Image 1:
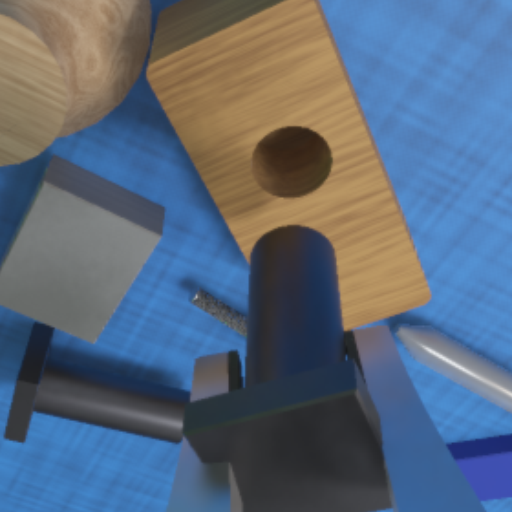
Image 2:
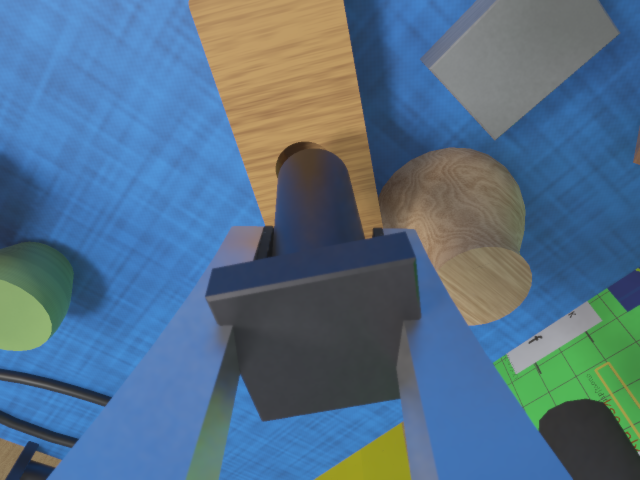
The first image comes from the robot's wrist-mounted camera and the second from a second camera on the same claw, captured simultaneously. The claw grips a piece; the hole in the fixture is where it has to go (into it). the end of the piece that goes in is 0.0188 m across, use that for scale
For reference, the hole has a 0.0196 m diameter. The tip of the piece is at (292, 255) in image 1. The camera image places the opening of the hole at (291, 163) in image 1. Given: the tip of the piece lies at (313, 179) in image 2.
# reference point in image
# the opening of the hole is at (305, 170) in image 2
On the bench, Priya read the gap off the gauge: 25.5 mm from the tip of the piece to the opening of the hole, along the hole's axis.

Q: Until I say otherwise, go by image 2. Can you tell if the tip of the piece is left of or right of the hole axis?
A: right
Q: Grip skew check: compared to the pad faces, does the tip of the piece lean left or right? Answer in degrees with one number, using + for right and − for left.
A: -4
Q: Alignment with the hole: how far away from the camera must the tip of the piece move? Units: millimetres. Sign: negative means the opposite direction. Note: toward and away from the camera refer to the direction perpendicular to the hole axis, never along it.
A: 9.0
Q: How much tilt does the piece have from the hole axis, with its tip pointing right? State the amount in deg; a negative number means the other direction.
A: -3
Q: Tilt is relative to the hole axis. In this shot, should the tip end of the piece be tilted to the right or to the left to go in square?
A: It should be tilted to the right.
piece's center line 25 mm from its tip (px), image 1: (294, 329)
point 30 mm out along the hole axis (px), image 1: (301, 231)
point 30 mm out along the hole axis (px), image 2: (302, 216)
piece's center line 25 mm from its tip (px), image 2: (317, 229)
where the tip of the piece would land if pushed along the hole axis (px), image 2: (314, 144)
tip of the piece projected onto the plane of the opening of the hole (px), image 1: (285, 196)
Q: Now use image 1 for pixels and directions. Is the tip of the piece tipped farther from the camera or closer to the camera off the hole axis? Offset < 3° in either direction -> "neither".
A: neither
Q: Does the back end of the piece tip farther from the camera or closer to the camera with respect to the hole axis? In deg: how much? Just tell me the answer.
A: 0°
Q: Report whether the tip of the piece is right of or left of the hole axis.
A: left
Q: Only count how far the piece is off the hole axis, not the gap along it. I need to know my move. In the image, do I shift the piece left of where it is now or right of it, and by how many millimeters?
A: Right of it, 2.4 mm
